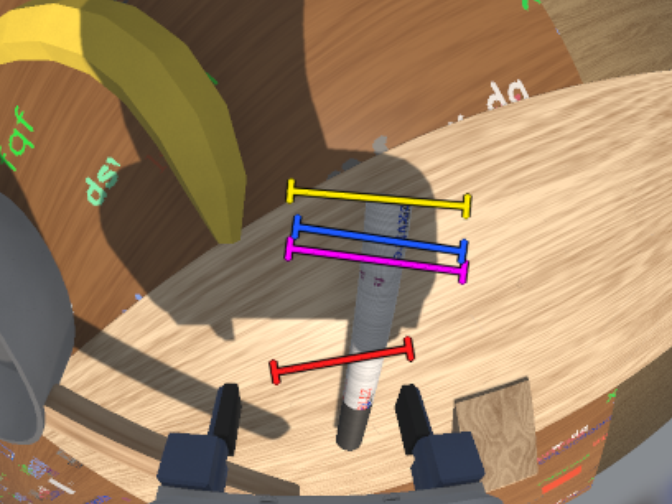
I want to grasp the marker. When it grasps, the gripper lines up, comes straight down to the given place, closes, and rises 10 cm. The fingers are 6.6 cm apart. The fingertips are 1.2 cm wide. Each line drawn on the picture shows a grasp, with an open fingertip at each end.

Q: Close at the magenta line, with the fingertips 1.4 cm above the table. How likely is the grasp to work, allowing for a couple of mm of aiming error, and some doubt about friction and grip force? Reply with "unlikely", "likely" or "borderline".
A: unlikely
